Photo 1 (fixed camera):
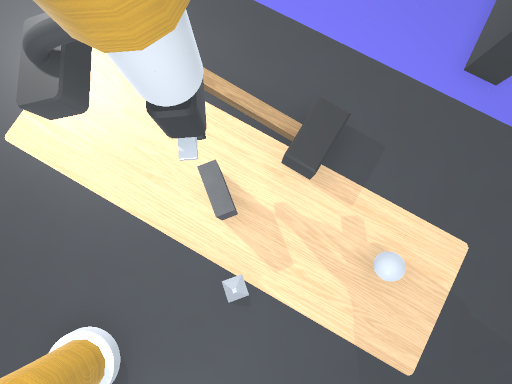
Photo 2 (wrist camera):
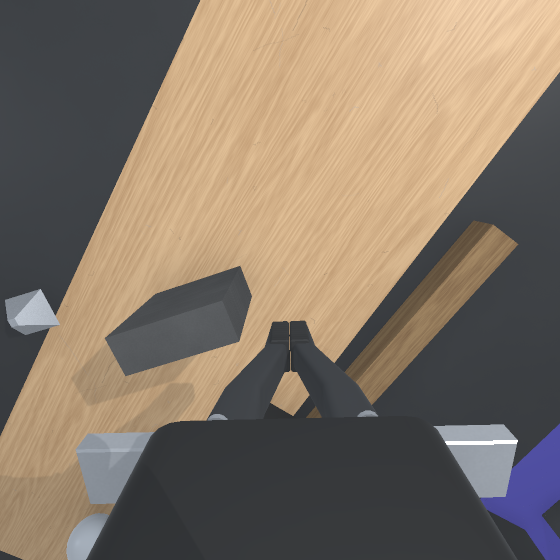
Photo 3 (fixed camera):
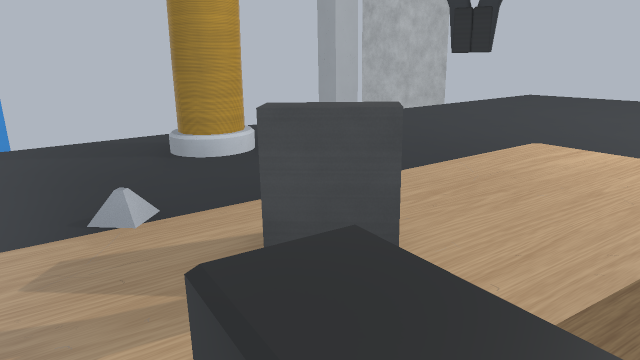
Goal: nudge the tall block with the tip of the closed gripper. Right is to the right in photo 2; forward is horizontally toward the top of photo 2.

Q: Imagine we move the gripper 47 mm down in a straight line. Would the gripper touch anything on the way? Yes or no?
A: No
